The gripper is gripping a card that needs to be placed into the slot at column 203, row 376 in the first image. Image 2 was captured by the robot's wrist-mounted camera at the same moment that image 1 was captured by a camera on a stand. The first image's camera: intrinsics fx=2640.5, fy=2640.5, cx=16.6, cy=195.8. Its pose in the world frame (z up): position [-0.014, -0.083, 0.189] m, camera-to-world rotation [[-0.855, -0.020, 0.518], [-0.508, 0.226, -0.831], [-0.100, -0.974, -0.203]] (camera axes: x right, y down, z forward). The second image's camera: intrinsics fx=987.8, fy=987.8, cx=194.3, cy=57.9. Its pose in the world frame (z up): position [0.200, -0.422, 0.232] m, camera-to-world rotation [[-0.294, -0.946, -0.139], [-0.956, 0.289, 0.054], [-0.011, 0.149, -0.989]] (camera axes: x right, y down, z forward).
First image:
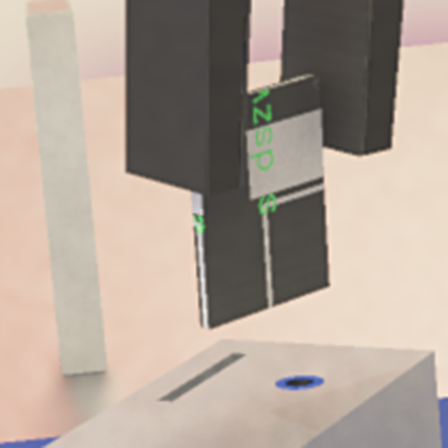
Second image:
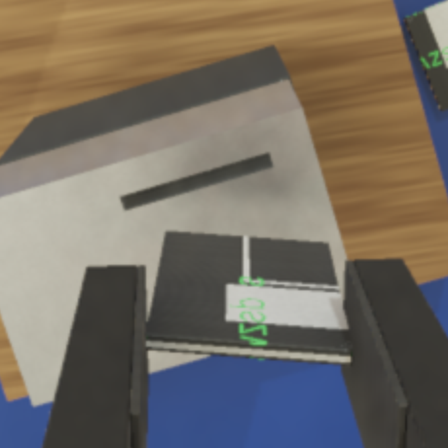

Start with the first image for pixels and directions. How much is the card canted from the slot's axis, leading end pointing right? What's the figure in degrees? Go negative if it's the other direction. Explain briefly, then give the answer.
Leading end at (266, 307)
30 mm back along its center line: (253, 105)
If it were straight, that would be at (249, 102)
The difference has a component of 4.2 px right
At about 7.11 px/mm, that's 4.2 / 7.11 = 0.6 mm
Its rear end leans asin(0.6 / 30) = 1° that way, so its leading end points left
Answer: -1
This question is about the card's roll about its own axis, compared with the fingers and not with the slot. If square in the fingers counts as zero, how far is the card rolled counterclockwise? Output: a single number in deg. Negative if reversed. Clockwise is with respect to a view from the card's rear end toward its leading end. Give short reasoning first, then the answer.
Across its leading end, its midline runs from (205, 329) to (325, 286)
Square in the fingers, that would run from (209, 330) to (320, 285)
So it's rolled about 4° clockwise
Answer: -4
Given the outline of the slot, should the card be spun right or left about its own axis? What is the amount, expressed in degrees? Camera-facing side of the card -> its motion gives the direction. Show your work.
Across its leading end, its midline runs from (205, 329) to (325, 286)
Matched to the slot, that would run from (229, 333) to (301, 282)
So it's rolled about 21° left
Answer: 21° right
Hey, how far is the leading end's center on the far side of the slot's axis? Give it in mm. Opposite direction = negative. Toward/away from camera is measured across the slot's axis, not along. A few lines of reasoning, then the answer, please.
The first image: leading end at (266, 307), slot at (203, 376)
The second image: leading end at (246, 242), slot at (196, 181)
Let g be the gap along the axis, d the offset away from the first image's camera, and s the offset to the right in the first image
s ≈ 9.9 mm
In the first image it looks 9.2 mm out along the axis: 0.96 g + 0.28 d = 9.2
In the second image it looks 8.6 mm out along the axis: 0.27 g - 0.7 d + 0.66 s = 8.6
Solving: g = 9.4 mm, d = 0.7 mm
Answer: 0.7
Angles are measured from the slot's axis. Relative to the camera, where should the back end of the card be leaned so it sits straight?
Away from the camera
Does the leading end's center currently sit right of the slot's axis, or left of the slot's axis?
right
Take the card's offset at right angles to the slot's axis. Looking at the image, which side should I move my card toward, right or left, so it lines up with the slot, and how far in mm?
Left, 9.9 mm
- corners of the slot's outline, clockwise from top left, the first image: (156, 400), (232, 353), (247, 353), (172, 401)
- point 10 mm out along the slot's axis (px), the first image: (197, 310)
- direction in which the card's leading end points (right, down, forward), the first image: [0.08, 0.96, 0.27]
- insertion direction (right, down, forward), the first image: [0.10, 0.97, 0.20]
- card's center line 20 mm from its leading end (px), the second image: (247, 303)
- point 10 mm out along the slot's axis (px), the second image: (195, 200)
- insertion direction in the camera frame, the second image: [0.01, -0.15, 0.99]
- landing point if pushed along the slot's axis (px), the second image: (243, 222)
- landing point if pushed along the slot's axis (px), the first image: (271, 369)
